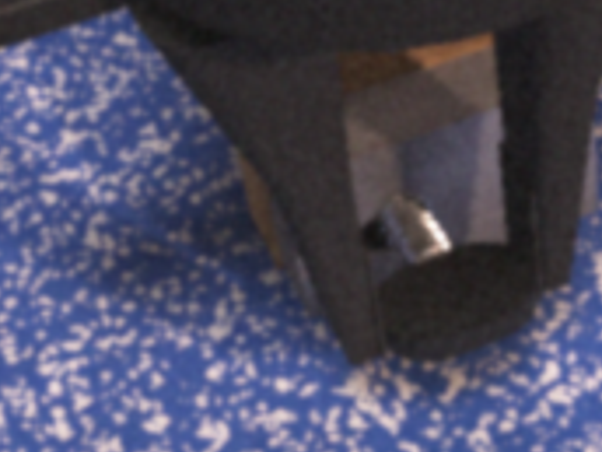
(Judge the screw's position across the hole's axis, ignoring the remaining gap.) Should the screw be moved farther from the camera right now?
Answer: Yes
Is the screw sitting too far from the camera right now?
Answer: No
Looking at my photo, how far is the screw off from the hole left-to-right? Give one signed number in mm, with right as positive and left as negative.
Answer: +4.1 mm
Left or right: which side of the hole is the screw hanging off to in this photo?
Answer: right
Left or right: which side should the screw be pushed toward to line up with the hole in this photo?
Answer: left
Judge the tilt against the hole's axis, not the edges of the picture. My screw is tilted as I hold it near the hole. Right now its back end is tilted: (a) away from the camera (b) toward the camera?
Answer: b
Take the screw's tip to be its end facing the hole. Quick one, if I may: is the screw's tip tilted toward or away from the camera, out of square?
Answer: Away
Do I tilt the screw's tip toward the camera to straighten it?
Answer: Yes.
